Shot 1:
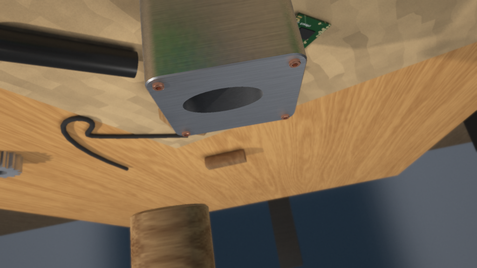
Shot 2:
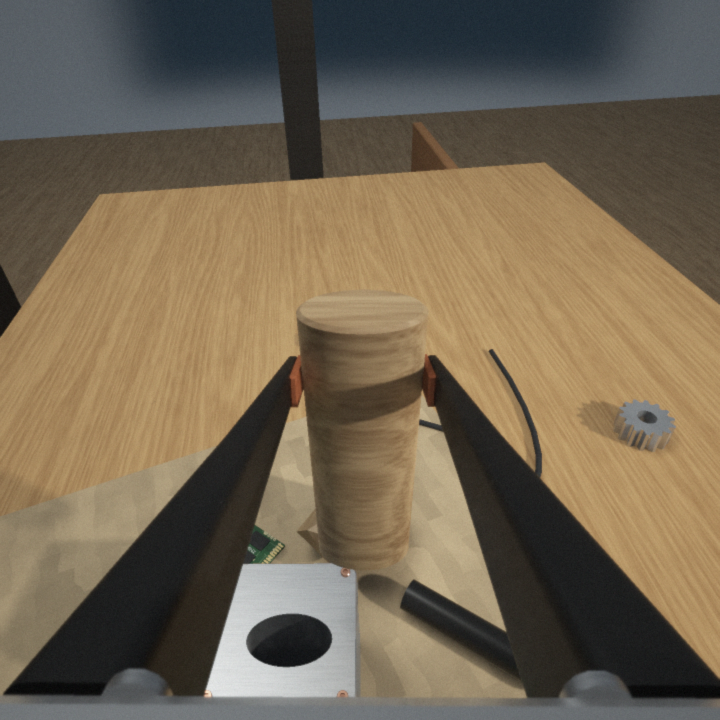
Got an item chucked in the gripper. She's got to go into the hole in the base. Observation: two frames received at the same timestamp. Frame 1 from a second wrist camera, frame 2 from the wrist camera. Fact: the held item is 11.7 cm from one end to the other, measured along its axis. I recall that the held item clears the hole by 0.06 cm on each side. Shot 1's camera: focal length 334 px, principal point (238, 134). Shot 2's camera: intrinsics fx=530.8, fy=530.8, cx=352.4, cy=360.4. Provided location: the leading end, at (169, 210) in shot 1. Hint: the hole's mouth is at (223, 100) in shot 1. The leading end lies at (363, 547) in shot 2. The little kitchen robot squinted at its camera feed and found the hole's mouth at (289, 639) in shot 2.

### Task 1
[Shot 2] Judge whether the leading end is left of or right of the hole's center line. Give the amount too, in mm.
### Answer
35.9 mm right

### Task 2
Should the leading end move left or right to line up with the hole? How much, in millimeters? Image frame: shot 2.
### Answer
35.9 mm left

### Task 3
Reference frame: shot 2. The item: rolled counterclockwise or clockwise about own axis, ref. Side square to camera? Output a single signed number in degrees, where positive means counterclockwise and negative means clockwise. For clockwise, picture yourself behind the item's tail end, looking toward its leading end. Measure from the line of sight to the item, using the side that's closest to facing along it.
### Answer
0

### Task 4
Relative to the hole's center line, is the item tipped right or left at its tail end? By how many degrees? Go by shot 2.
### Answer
1° right

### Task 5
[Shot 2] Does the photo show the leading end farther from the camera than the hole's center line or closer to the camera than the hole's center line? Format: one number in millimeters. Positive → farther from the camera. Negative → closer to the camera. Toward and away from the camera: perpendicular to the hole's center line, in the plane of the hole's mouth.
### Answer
11.7

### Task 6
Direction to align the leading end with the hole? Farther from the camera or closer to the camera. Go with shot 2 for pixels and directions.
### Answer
Closer
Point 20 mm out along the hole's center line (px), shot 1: (229, 140)
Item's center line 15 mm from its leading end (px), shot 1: (171, 243)
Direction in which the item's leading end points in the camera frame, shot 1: [-0.14, -0.92, 0.36]
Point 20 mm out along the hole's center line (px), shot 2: (284, 617)
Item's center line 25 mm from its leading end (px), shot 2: (363, 510)
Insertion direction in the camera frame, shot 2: [0.03, 0.78, 0.62]
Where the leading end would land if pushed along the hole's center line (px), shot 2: (365, 599)
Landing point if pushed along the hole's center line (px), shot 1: (162, 126)
